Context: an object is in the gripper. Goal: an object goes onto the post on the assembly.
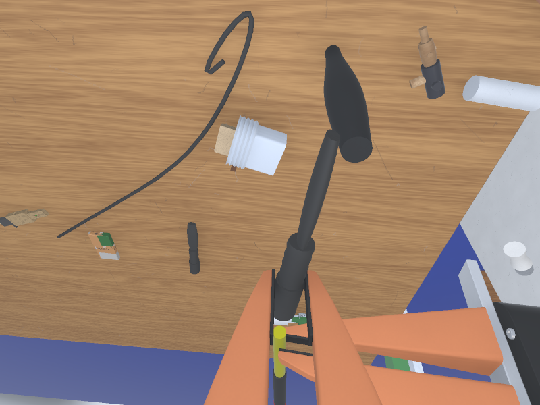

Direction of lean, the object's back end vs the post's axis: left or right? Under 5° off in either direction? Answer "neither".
right
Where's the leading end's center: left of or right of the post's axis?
right
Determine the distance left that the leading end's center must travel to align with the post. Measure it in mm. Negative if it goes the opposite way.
1
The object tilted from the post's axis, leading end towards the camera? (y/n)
yes
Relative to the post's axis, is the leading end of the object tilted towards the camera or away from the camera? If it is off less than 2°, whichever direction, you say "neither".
towards
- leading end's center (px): (282, 309)
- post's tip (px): (279, 332)
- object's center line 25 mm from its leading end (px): (292, 274)
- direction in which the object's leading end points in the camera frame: [-0.15, 0.80, 0.58]
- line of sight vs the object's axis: 36°
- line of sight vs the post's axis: 26°
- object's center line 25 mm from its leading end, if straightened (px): (282, 278)
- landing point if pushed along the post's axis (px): (281, 331)
